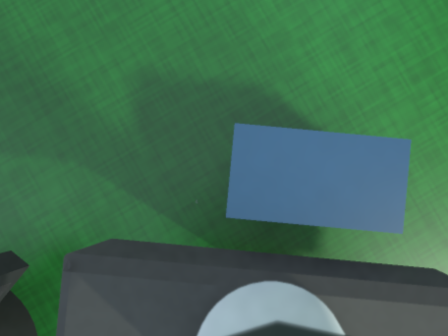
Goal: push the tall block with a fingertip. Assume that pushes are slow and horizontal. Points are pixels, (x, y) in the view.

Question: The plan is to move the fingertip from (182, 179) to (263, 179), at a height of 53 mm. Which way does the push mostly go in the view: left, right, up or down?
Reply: right

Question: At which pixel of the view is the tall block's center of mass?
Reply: (305, 180)

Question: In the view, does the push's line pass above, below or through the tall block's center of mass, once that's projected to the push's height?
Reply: Through it

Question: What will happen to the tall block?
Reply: It slides along with almost no turn.
